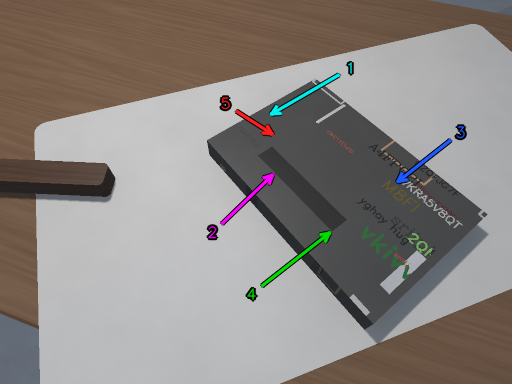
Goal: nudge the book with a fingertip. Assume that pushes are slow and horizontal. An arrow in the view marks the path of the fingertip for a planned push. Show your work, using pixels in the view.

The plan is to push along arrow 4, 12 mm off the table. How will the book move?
Center of mass: (335, 181)
Path: (262, 285) to (329, 233)
Looking along the push, its line passes 30 mm right of the center of mass.
Pushing on the right turns it counterclockwise.
Answer: It slides, and turns counterclockwise by about 10° (seen from above).
